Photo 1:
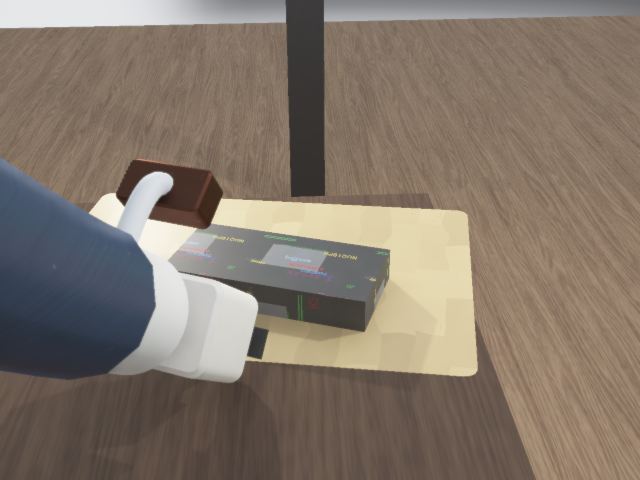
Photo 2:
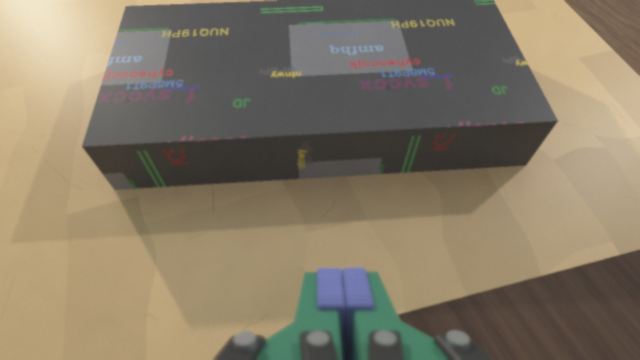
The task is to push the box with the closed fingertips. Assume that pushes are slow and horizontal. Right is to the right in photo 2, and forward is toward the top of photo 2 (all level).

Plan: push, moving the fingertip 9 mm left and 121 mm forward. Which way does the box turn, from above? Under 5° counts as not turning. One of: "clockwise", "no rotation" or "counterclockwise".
no rotation

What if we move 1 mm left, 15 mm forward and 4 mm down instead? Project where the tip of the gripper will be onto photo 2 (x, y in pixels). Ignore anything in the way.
(336, 259)

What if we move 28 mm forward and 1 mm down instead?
(337, 221)
